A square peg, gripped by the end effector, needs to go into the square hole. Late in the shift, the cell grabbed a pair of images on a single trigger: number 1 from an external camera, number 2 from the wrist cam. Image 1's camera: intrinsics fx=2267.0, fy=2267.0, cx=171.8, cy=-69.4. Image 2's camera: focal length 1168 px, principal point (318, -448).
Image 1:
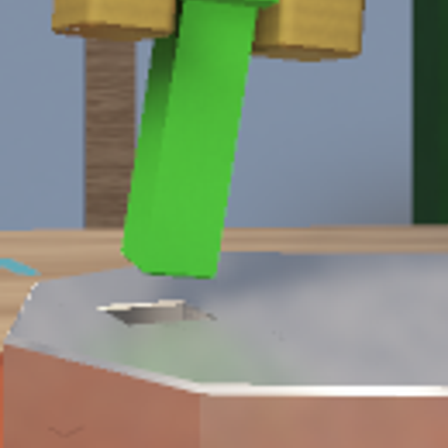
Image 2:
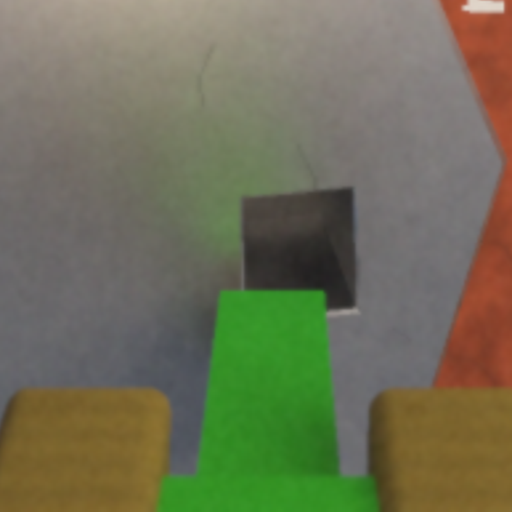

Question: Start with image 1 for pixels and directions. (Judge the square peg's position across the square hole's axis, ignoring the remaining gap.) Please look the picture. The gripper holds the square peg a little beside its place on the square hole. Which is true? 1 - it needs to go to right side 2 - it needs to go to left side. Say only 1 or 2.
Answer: 2

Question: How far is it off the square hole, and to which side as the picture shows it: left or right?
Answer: 1 mm to the right

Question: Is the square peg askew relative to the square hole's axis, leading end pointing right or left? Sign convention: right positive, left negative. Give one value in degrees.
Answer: -9

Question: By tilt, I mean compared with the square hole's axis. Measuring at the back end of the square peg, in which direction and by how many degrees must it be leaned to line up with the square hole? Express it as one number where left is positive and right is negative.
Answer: +9°

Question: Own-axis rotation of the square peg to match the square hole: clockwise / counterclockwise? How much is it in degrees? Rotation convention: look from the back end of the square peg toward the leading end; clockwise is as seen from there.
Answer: counterclockwise, 3°

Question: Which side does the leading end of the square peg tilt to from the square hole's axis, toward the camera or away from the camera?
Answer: away

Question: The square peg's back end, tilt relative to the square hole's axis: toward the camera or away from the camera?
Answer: toward

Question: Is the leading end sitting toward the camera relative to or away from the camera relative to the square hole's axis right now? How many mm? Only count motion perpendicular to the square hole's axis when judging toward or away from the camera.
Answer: away, 6 mm

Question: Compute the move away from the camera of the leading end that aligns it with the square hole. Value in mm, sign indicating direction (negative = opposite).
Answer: -6
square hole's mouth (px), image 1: (156, 312)
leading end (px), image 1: (167, 267)
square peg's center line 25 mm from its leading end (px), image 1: (202, 39)
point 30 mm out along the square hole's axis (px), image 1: (156, 27)
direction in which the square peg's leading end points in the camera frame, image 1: [-0.15, 0.99, 0.07]
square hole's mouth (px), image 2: (300, 254)
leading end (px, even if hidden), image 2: (271, 346)
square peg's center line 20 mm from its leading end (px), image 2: (268, 489)
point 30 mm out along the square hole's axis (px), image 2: (375, 490)
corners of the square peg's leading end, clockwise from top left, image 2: (225, 294), (318, 294), (317, 400), (222, 400)
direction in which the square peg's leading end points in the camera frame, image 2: [-0.03, 0.22, 0.97]
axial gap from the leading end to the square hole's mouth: 4 mm
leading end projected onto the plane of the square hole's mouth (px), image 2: (265, 323)
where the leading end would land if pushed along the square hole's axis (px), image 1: (167, 301)
